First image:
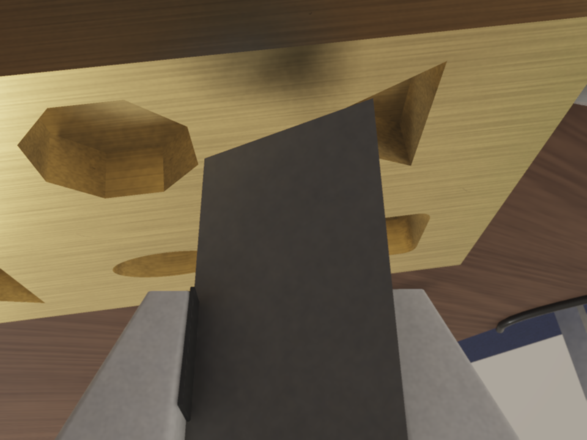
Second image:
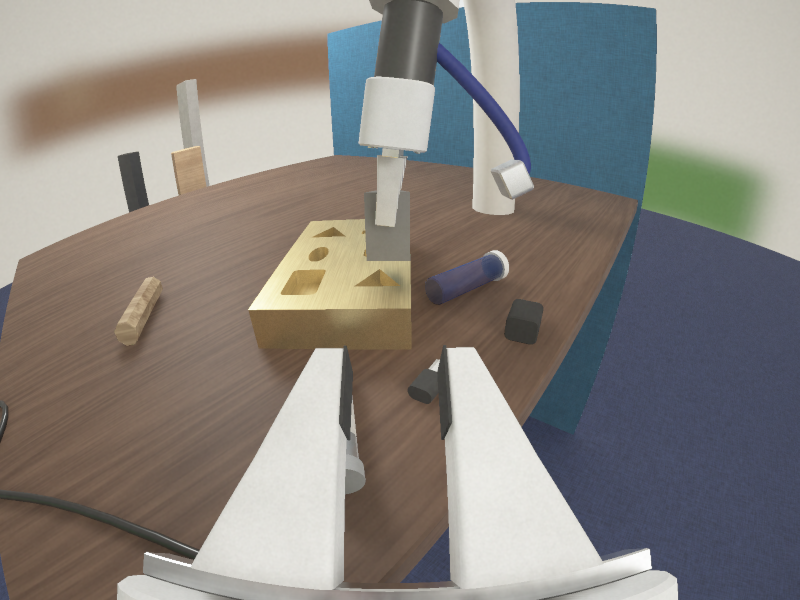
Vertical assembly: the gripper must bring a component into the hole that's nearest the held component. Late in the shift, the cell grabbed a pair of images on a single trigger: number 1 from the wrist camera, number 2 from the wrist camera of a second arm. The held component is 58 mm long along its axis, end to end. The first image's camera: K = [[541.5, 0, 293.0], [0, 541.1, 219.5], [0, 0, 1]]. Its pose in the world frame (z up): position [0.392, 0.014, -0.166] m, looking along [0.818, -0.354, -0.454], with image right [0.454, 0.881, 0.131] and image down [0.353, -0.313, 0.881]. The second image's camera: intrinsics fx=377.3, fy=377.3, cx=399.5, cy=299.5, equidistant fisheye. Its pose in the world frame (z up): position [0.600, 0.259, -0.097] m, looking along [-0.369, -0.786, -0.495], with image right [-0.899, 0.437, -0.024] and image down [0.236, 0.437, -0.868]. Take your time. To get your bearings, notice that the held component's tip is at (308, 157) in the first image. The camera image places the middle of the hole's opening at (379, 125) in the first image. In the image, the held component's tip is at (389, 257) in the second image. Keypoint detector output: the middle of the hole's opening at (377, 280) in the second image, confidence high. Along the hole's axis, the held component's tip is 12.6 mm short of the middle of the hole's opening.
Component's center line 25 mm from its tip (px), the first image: (311, 271)
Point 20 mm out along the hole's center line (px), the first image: (398, 200)
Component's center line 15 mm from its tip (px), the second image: (388, 240)
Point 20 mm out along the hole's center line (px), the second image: (376, 258)
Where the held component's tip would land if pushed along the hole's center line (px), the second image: (389, 270)
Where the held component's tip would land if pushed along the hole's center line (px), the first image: (300, 109)
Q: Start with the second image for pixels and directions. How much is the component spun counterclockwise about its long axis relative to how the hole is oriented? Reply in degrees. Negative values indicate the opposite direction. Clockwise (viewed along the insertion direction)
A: -1
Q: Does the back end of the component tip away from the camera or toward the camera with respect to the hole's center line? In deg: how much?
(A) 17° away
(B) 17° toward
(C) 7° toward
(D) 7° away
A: D
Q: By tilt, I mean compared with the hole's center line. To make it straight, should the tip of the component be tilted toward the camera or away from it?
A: The tip should be tilted 7° away from the camera.
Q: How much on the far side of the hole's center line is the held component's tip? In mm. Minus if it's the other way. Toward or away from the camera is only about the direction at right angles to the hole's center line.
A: 17.9
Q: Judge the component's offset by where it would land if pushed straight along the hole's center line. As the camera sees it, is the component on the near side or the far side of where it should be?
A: the far side
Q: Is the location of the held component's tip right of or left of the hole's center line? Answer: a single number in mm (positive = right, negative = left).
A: 10.6
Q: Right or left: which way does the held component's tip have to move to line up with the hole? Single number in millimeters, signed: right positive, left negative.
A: -10.6
